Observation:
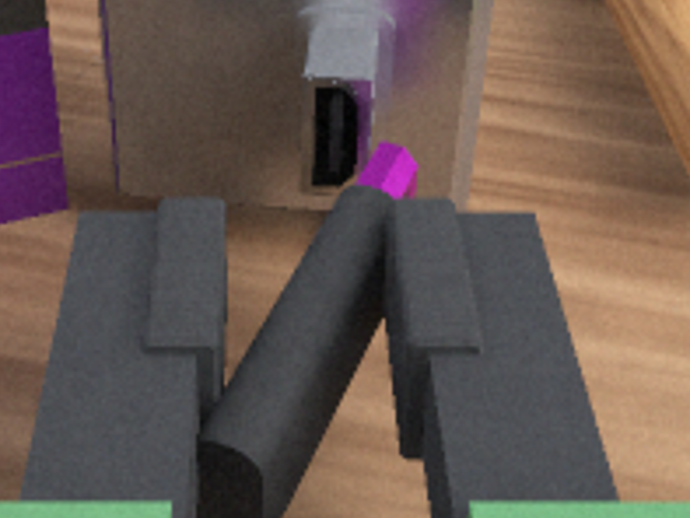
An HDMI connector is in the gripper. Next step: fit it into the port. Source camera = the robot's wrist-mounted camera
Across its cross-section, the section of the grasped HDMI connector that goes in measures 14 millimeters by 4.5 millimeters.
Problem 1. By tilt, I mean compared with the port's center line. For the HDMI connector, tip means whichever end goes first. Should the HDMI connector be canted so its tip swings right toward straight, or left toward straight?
Left

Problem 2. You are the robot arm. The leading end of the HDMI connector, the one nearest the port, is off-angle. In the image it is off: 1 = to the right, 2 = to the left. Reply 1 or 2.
1

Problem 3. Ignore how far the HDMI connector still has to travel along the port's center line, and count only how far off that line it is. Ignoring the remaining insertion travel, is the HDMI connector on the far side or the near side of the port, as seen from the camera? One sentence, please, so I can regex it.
It is on the far side.

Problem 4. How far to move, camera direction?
4.6 mm toward the camera.

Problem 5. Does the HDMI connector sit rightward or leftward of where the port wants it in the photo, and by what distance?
Rightward, 7.6 mm

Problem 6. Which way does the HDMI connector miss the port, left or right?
right

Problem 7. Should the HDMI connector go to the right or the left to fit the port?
It should go to the left.
